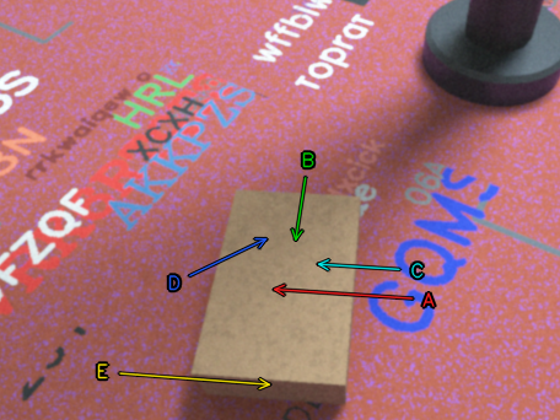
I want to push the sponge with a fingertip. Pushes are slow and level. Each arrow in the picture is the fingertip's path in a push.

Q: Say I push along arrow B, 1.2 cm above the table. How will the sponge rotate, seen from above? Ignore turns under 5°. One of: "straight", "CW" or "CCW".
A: straight
